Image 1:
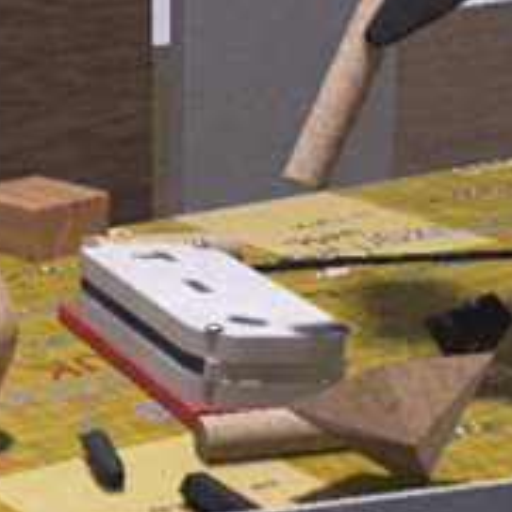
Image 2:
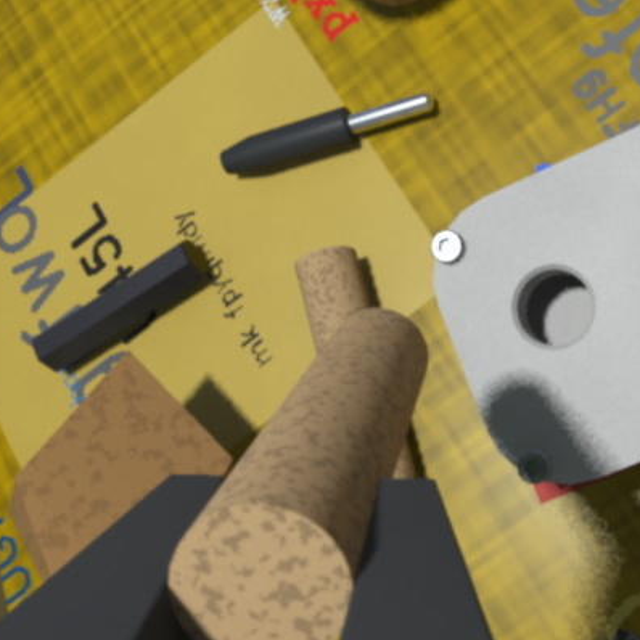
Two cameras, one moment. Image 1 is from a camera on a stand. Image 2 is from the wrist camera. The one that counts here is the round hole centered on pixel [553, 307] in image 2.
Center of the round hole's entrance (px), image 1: (248, 319)
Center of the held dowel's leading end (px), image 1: (303, 184)
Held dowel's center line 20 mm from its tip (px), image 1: (332, 119)
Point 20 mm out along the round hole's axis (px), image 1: (256, 254)
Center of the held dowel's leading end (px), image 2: (378, 356)
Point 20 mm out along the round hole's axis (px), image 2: (527, 295)
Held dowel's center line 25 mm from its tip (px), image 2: (344, 423)
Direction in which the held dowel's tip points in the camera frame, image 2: [0.00, -0.25, 0.97]
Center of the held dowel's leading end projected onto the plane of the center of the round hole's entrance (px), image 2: (473, 365)
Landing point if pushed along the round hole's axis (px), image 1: (283, 334)

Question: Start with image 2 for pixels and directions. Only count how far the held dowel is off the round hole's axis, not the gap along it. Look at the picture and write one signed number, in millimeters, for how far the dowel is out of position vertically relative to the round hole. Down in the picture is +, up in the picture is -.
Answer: +9.6 mm

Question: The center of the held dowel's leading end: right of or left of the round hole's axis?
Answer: Left

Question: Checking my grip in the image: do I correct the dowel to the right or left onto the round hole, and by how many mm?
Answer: Right, 13.7 mm

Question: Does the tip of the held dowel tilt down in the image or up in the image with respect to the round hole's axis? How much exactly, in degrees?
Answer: 18° up

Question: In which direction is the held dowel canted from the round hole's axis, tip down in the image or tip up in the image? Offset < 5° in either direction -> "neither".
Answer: Up

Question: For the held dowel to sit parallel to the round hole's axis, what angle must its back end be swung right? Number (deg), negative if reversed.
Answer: -12

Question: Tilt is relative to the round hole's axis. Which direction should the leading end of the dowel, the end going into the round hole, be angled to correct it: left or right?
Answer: right

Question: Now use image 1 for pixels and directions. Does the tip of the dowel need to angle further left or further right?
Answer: Further right

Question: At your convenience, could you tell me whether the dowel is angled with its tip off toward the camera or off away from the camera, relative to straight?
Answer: Toward

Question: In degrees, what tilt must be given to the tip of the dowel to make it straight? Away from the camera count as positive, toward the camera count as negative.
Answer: +14°
